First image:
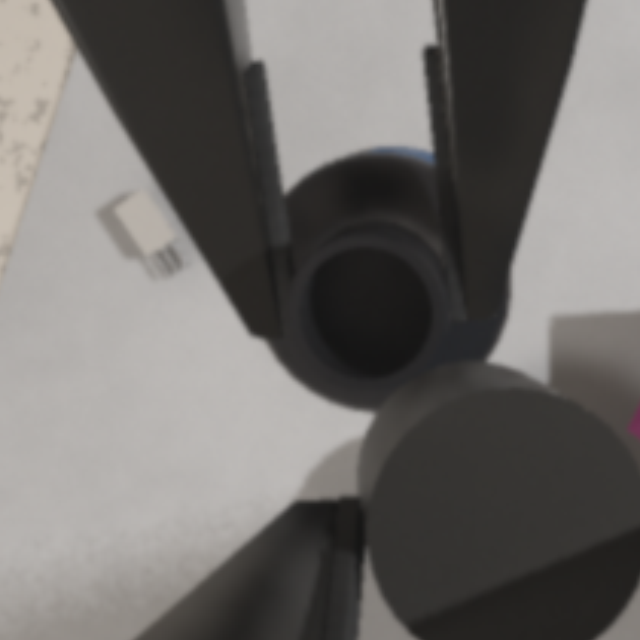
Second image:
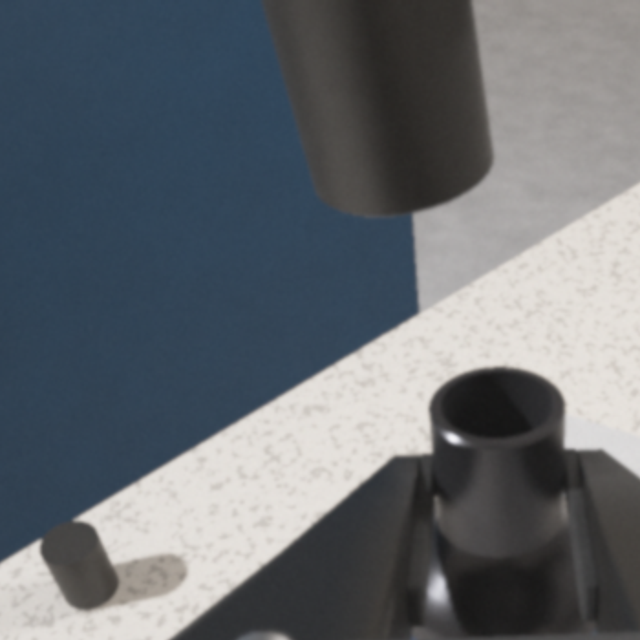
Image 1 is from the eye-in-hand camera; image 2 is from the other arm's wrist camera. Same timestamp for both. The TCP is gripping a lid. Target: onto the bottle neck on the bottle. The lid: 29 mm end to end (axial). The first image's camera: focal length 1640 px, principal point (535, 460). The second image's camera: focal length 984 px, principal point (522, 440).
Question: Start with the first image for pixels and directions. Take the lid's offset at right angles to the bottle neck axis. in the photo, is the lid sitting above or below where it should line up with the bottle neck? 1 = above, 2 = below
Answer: 2
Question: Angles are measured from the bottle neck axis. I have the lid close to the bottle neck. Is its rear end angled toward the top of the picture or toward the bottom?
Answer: Top
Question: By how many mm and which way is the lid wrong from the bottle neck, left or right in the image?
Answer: 11.1 mm right
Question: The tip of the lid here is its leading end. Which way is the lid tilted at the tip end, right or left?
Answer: Left
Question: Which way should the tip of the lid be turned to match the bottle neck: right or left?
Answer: Right
